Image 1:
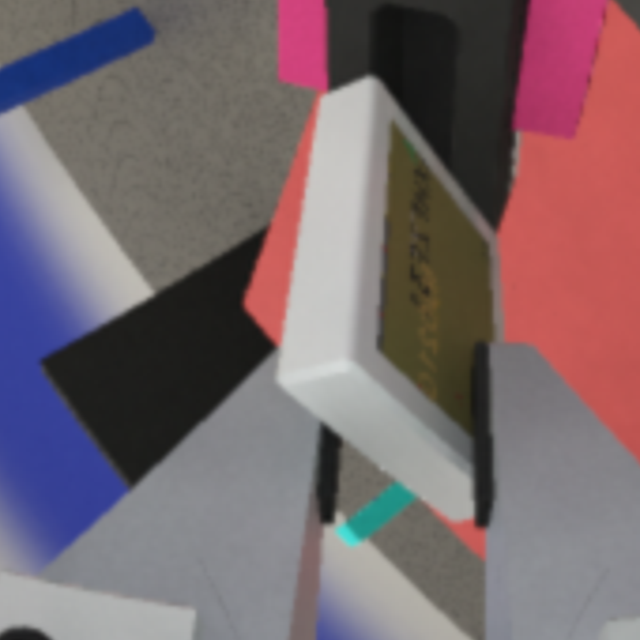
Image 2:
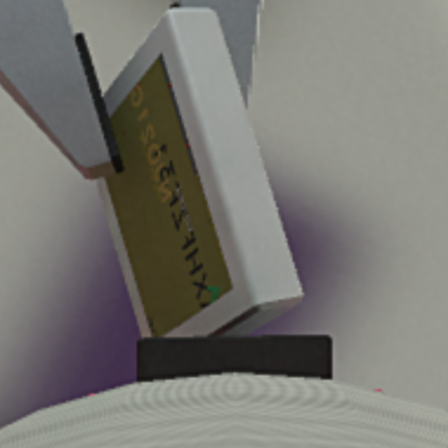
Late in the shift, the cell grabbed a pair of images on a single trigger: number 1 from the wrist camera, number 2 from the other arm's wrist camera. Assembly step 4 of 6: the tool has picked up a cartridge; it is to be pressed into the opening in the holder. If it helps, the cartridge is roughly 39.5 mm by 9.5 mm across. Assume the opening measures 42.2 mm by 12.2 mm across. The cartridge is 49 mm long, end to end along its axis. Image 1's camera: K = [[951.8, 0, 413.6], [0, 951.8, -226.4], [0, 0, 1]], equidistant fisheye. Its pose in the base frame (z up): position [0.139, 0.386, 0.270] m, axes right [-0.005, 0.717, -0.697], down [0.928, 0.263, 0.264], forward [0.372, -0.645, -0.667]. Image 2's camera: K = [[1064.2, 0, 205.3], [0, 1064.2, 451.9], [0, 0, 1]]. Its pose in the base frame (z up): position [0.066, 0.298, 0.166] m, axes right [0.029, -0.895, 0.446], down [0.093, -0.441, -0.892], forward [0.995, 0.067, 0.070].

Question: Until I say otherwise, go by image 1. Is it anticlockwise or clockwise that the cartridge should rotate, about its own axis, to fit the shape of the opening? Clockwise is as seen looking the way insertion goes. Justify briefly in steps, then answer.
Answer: Across its leading end, its midline runs from (392, 180) to (437, 163)
Matched to the opening, that would run from (388, 171) to (440, 172)
So it's rolled about 30° anticlockwise
Final answer: clockwise

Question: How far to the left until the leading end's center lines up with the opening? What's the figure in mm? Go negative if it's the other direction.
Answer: 3.3

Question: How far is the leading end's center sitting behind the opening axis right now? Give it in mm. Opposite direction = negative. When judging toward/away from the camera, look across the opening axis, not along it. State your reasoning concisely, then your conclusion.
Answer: Image 1: leading end at (414, 172), opening at (411, 127)
Image 2: leading end at (223, 341), opening at (234, 360)
Let g be the gap along the axis, d the offset away from image 1's camera, and s the offset to the right in image 1
s ≈ 3.3 mm
In image 1 it looks 6.0 mm out along the axis: 0.68 g + 0.74 d - 0.01 s = 6.0
In image 2 it looks 3.2 mm out along the axis: 0.99 g - 0.12 d - 0.04 s = 3.2
Solving: g = 3.9 mm, d = 4.6 mm
Final answer: 4.6

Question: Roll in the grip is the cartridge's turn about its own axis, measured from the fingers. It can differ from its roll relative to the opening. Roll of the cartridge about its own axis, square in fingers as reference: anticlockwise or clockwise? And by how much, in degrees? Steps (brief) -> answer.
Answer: Across its leading end, its midline runs from (392, 180) to (437, 163)
Square in the fingers, that would run from (388, 171) to (440, 172)
So it's rolled about 30° anticlockwise
Final answer: 30 deg anticlockwise

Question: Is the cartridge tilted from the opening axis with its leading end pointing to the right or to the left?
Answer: left

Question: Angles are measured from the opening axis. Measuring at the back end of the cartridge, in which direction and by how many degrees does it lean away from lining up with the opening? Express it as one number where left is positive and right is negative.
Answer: -16°
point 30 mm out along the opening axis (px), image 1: (340, 266)
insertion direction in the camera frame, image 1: [0.29, -0.30, 0.91]
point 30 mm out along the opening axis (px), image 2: (231, 178)
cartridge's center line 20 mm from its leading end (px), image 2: (189, 229)
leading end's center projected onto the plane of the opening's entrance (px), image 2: (223, 364)
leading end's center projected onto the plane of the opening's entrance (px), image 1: (422, 156)

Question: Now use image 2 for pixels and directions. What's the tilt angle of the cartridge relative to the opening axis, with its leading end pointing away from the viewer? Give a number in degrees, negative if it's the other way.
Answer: -1
